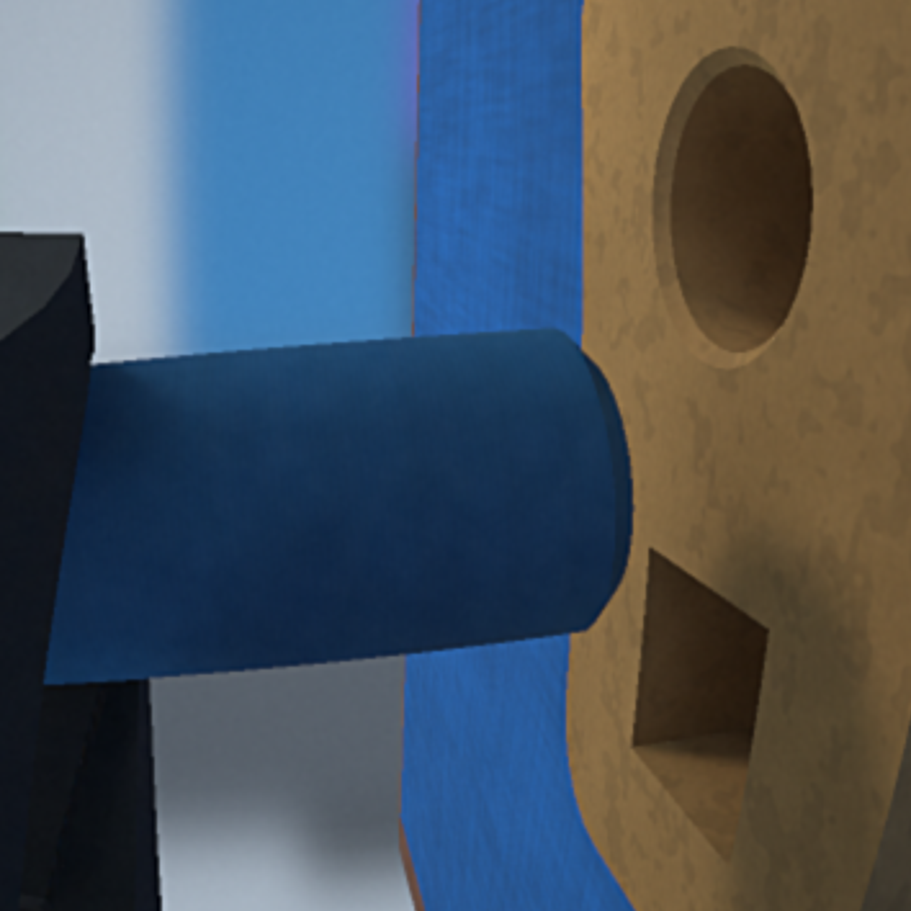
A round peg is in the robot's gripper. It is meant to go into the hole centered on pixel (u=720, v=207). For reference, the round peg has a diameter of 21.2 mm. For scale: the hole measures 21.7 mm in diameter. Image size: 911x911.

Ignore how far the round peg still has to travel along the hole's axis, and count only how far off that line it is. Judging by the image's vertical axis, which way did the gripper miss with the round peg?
Down
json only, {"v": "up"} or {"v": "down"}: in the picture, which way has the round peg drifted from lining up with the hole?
{"v": "down"}
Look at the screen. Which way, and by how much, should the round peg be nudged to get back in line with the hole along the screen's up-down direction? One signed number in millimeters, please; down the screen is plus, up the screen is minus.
-19.5 mm
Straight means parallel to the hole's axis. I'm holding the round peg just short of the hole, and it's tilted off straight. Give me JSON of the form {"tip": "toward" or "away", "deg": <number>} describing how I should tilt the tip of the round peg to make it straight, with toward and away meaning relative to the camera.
{"tip": "away", "deg": 2}
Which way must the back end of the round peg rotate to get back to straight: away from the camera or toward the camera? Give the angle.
Toward the camera, 2°
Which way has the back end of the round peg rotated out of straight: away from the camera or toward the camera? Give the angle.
Away from the camera, 2°
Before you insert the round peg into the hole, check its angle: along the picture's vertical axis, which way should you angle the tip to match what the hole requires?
Down
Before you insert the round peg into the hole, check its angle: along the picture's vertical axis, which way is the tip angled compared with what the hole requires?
Up
